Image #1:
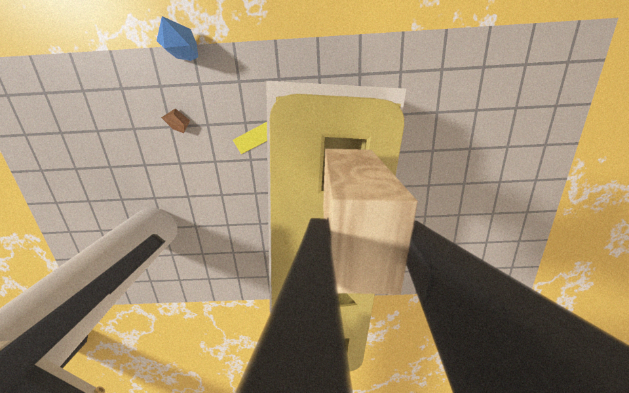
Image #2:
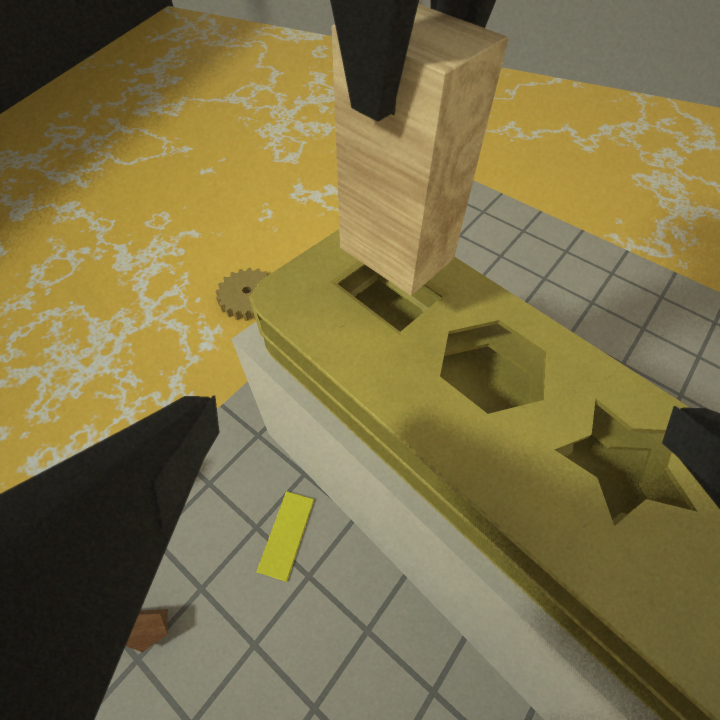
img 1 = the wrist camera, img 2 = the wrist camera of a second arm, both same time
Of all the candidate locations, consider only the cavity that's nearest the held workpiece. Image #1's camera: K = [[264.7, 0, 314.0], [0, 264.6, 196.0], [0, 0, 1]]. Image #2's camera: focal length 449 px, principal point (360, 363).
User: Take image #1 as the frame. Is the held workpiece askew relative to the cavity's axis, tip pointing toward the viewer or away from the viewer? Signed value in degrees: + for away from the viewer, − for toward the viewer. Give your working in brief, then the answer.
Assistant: Tip at (346, 179)
50 mm back along its center line: (359, 219)
If it were straight, that would be at (359, 219)
The difference has a component of 0.0 px toward the viewer
At about 2.24 px/mm, that's 0.0 / 2.24 = 0.0 mm
Its rear end leans asin(0.0 / 50) = 0° that way
So: 0
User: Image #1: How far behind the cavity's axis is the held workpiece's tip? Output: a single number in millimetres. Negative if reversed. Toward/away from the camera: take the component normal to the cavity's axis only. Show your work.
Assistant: Image #1: tip at (346, 179), cavity at (343, 166)
Image #2: tip at (396, 253), cavity at (389, 287)
Let g be the gap along the axis, d the offset away from image #1's camera, and s the offset to the right in image #1
s ≈ -0.8 mm
In image #1 it looks 7.4 mm out along the axis: 0.29 g + 0.96 d + 0.01 s = 7.4
In image #2 it looks 12.8 mm out along the axis: 0.68 g - 0.2 d + 0.71 s = 12.8
Solving: g = 20.1 mm, d = 1.6 mm
So: +1.6
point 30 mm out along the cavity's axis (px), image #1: (348, 181)
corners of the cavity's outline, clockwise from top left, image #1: (324, 137), (367, 139), (360, 193), (321, 191)
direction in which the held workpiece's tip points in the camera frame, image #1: [0.01, -0.38, 0.93]
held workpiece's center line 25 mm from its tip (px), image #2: (402, 197)
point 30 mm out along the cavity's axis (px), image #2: (394, 231)
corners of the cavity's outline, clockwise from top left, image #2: (336, 281), (379, 250), (443, 294), (400, 330)
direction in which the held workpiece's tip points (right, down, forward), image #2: [-0.01, 0.54, 0.84]
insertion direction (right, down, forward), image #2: [-0.01, 0.54, 0.84]
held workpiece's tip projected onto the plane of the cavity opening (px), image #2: (392, 290)
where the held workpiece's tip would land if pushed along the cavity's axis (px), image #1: (343, 169)
